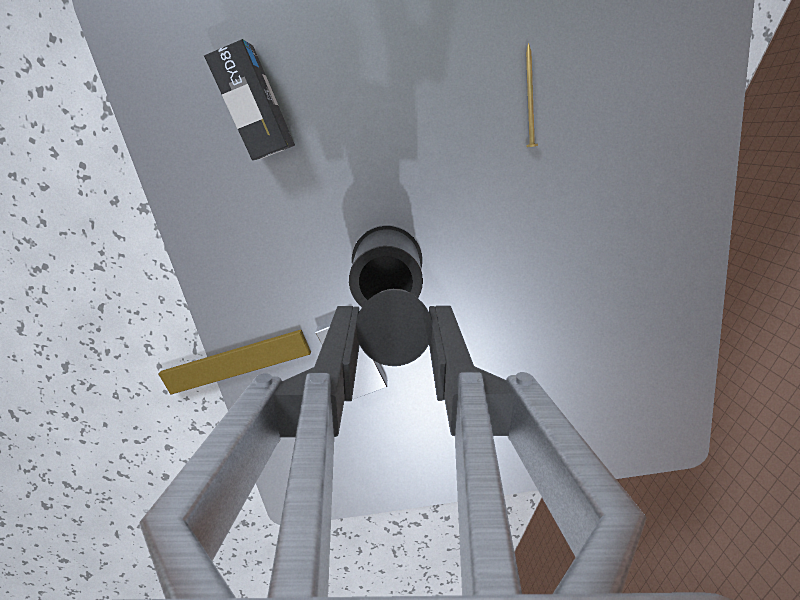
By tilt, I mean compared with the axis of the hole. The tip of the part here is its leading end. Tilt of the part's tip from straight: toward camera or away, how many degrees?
Away, 16°
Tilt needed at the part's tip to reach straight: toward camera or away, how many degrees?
Toward, 16°
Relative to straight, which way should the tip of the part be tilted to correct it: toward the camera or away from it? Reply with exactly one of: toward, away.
toward
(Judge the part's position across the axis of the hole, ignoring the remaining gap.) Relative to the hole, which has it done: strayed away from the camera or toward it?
away
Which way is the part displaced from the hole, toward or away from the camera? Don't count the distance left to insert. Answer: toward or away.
away
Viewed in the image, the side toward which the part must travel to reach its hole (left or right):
Left
